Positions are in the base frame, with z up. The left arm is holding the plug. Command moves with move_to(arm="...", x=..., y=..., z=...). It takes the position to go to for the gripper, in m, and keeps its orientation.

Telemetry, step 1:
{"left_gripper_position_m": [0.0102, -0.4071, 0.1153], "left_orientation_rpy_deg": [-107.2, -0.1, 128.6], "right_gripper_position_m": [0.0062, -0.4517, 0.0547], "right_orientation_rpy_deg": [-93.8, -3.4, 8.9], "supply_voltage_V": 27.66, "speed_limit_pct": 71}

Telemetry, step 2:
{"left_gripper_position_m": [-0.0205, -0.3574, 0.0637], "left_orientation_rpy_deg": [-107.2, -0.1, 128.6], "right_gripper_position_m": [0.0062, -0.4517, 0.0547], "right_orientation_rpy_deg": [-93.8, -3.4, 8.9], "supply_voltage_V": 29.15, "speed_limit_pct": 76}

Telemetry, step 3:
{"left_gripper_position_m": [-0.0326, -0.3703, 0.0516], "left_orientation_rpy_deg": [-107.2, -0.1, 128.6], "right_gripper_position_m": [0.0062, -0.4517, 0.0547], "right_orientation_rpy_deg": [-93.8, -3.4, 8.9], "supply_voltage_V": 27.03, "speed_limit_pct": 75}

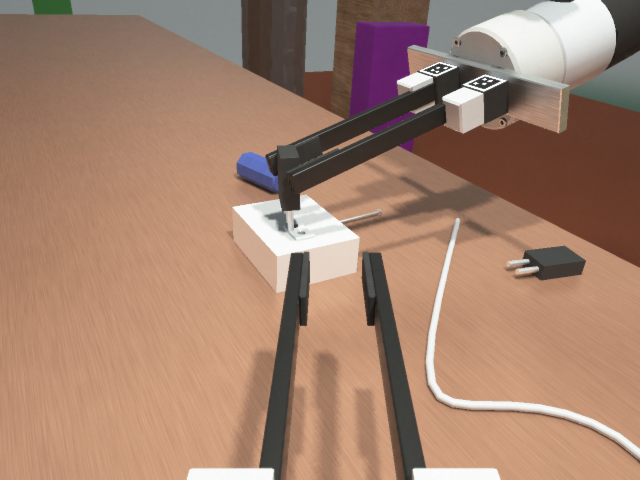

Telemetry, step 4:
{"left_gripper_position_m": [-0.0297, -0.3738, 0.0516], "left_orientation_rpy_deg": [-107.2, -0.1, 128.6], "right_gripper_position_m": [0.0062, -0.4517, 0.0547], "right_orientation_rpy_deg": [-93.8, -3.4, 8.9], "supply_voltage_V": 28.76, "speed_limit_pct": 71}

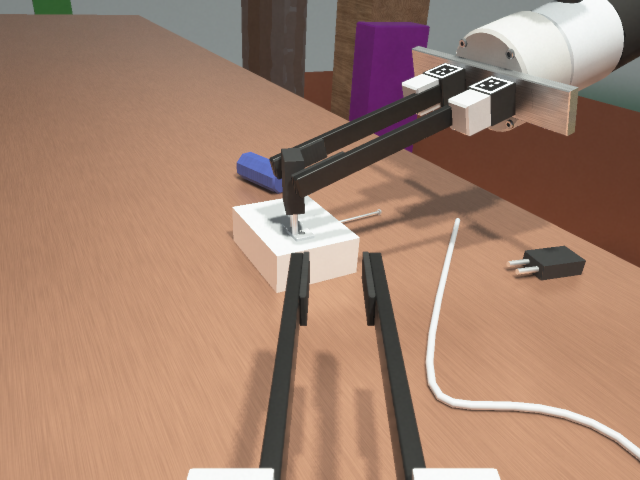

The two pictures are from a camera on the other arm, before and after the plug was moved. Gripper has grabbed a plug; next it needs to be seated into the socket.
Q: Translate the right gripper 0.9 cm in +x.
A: move_to(arm="right", x=0.0152, y=-0.4517, z=0.0547)
